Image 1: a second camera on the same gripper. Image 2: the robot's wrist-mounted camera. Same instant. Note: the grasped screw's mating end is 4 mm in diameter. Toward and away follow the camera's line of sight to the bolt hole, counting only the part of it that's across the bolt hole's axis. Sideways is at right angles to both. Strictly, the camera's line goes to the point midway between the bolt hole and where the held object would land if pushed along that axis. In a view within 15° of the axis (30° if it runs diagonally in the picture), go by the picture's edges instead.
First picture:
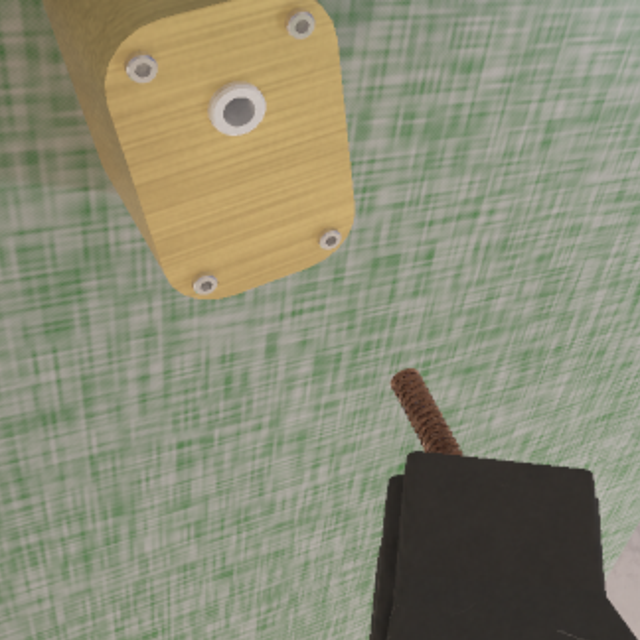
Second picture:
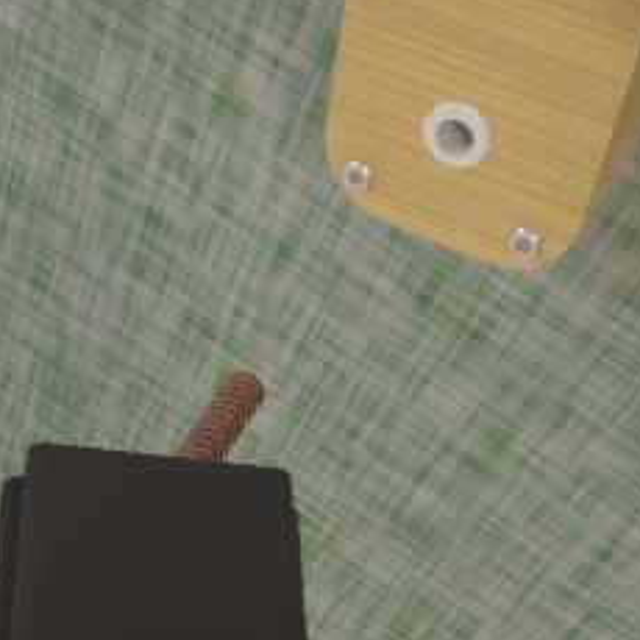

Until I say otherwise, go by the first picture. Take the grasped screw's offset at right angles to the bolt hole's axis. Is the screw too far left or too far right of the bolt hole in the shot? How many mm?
Left, 2.2 mm
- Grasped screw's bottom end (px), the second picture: x=247, y=385

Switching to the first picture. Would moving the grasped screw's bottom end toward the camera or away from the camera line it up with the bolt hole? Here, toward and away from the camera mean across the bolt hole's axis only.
Toward

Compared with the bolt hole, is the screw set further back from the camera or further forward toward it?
Further back
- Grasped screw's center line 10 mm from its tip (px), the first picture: x=437, y=440
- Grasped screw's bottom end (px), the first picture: x=404, y=377
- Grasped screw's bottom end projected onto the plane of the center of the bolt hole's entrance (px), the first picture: x=234, y=131
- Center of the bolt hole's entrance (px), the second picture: x=454, y=138
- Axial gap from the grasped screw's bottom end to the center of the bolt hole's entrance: 51.8 mm
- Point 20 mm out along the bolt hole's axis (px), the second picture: x=379, y=227
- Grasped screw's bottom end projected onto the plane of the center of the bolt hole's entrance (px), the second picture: x=469, y=120
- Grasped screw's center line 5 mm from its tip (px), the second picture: x=224, y=419
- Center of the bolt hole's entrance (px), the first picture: x=239, y=112
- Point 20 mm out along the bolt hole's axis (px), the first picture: x=299, y=197
